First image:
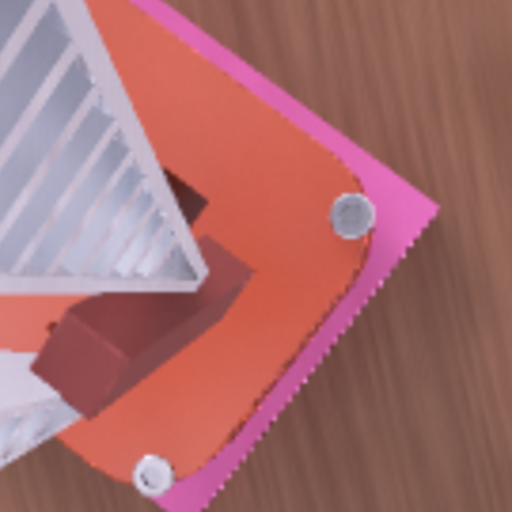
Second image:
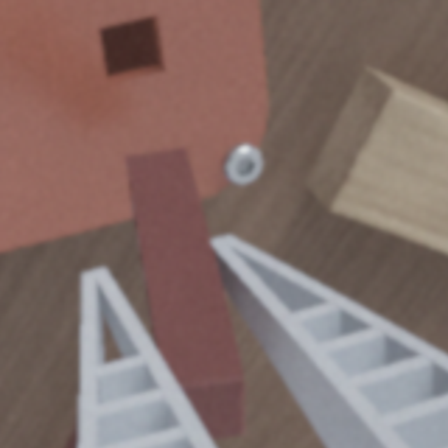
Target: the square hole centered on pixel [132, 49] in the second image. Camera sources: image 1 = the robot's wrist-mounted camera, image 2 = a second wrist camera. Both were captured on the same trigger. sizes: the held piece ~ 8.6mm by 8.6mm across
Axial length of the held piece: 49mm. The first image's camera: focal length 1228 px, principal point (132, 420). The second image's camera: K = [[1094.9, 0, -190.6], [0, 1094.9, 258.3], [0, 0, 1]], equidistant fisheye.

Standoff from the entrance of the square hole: 13.4 mm

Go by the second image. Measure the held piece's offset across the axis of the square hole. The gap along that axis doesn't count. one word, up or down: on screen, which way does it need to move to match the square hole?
up

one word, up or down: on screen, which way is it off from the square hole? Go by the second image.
down

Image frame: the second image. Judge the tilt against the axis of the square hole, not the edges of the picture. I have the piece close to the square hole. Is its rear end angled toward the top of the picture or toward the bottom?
Bottom

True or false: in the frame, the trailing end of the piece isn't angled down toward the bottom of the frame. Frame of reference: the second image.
False
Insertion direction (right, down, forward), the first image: [0.25, -0.13, 0.96]
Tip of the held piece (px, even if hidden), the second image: (158, 176)
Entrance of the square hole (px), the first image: (168, 207)
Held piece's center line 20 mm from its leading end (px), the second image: (175, 257)
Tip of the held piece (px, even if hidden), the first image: (214, 276)
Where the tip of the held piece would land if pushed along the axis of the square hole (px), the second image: (130, 136)
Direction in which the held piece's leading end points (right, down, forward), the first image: [0.35, -0.30, 0.89]

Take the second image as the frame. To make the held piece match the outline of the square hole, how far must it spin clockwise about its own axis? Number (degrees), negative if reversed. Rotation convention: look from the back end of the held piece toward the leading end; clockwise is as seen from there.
0
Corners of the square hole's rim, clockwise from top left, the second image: (98, 28), (157, 14), (164, 70), (108, 84)
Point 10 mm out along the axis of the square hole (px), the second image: (154, 75)

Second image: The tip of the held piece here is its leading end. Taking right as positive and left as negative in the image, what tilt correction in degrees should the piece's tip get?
-11°

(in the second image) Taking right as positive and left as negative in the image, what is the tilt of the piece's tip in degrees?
11°
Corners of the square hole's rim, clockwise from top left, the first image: (162, 165), (209, 201), (174, 250), (128, 214)
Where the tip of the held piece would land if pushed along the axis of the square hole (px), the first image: (231, 274)
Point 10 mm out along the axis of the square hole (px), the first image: (152, 205)

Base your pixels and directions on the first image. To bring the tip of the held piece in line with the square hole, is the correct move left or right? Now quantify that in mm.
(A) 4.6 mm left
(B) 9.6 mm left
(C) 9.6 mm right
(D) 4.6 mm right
B

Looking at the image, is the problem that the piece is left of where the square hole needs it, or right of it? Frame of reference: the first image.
It's right of it.
